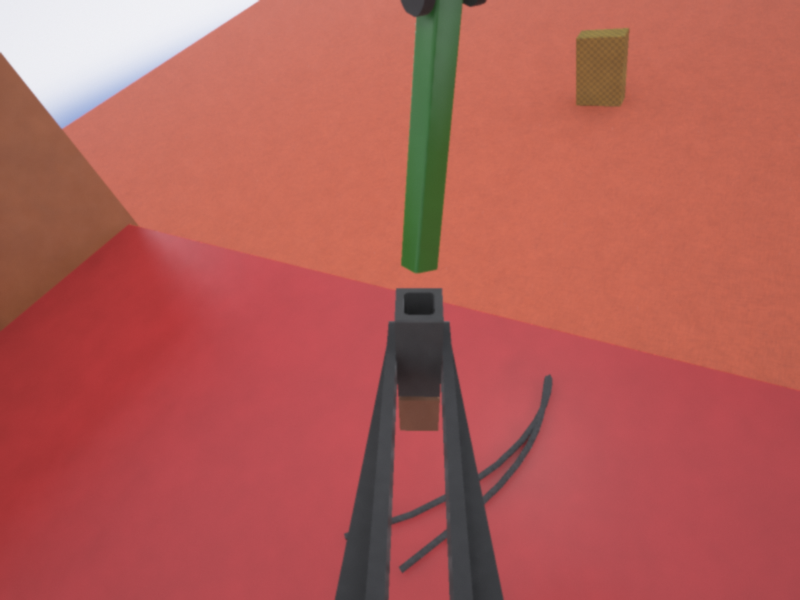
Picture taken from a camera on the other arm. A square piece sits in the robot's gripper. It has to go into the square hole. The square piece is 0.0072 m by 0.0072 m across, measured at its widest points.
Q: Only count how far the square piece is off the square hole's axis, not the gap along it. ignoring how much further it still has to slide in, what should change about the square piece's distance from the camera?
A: make it closer

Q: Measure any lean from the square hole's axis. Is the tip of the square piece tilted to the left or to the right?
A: The tip is tilted to the left.

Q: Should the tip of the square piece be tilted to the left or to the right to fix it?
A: The tip should be tilted to the right.

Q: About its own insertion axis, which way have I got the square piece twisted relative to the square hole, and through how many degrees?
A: Counterclockwise, through 36 degrees.

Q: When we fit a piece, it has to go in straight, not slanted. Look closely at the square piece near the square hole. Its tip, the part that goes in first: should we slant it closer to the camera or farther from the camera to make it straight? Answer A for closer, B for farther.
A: B

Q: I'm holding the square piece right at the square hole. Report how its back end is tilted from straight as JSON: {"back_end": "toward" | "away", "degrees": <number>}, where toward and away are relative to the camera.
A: {"back_end": "away", "degrees": 21}
